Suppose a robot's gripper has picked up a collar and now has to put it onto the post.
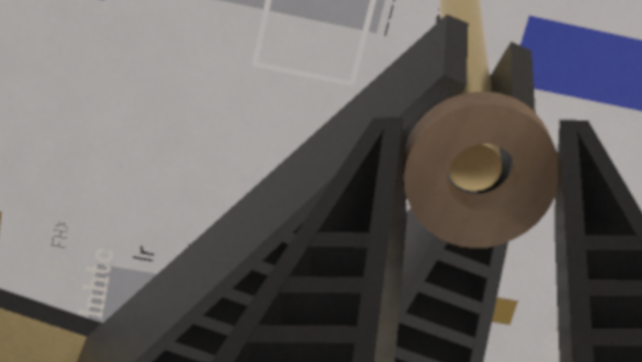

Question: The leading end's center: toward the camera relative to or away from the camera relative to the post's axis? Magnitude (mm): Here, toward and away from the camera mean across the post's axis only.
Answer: Toward, 3.3 mm
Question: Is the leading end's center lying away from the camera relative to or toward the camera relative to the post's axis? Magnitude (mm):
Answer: Toward, 3.3 mm
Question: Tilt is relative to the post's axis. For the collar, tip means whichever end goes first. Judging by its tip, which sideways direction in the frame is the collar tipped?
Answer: Left
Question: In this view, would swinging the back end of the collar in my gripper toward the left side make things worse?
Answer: No
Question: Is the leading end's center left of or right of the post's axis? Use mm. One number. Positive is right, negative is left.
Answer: 0.5
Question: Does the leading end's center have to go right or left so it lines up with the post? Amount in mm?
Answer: Left, 0.5 mm
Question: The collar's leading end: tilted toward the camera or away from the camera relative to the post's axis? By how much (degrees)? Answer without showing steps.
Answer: Away, 5.3 degrees
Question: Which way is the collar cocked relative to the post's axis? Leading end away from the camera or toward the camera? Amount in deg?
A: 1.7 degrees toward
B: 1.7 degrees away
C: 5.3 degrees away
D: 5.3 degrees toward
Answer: C
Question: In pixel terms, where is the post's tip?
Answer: (474, 167)
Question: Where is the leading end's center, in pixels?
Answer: (478, 162)
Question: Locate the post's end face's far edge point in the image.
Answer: (476, 190)
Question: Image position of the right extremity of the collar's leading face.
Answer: (553, 152)
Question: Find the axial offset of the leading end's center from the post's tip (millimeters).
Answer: 4.6 mm
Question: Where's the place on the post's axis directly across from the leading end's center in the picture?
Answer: (476, 187)
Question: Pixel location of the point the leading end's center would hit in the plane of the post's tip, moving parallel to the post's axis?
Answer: (476, 142)
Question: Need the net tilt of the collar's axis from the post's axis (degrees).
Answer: 6.9 degrees
